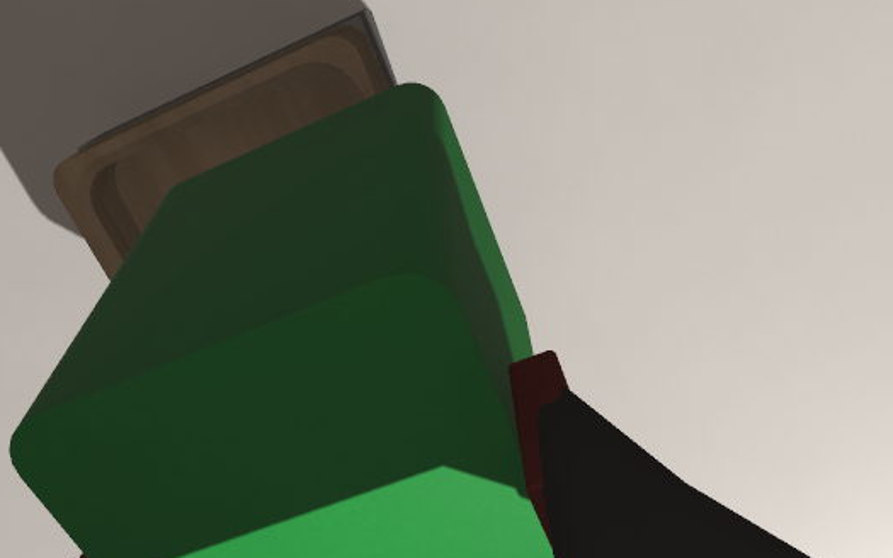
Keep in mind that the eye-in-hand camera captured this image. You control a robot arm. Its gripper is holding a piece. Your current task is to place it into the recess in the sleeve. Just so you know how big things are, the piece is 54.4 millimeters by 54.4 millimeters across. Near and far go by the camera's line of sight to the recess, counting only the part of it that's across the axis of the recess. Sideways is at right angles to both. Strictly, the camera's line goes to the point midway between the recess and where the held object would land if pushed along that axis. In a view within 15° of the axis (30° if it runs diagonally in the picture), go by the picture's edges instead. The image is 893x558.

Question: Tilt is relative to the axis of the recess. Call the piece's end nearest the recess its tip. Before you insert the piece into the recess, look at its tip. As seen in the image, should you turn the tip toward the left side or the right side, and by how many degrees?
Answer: The right side, 4.6 degrees
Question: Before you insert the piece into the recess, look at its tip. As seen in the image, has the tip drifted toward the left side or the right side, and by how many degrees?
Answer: The left side, 4.6 degrees
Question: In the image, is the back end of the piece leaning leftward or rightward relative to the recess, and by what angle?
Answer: Rightward, 4.6°
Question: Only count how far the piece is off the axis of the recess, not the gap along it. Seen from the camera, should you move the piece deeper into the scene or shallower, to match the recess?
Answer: Deeper
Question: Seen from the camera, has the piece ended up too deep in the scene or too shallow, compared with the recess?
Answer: Too shallow
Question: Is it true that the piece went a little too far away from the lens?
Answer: No
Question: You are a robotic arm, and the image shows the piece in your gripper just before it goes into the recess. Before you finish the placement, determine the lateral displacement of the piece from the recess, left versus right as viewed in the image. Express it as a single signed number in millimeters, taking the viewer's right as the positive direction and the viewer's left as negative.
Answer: +15 mm
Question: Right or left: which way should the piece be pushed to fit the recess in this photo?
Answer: It should be pushed to the left.
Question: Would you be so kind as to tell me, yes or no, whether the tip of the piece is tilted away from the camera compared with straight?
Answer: No
